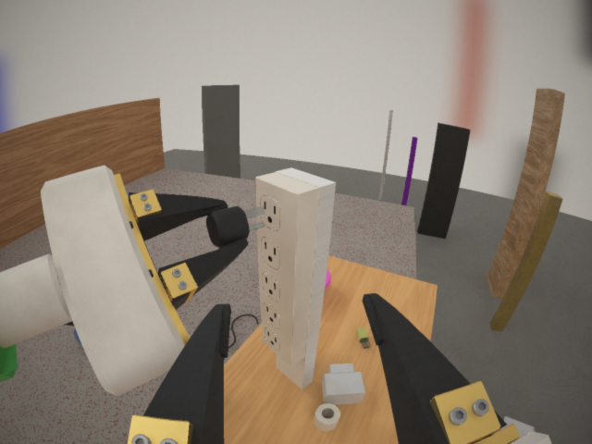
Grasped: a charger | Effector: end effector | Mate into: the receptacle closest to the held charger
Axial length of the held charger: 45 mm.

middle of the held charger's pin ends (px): (261, 217)
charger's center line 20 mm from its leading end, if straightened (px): (240, 224)
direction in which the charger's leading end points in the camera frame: [0.72, -0.22, 0.66]
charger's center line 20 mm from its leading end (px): (240, 223)

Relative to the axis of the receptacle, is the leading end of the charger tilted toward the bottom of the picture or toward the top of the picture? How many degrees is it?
3.5° down

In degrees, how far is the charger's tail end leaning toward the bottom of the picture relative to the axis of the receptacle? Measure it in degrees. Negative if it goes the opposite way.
-3.5

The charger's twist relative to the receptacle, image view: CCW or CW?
CCW

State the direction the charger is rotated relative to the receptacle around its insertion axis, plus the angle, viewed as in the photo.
counterclockwise, 29.1°
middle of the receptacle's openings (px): (269, 213)
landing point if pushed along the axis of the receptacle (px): (271, 214)
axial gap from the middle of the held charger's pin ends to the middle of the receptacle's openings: 10.3 mm

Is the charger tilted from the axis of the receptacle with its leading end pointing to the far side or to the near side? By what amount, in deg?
1.8° to the far side
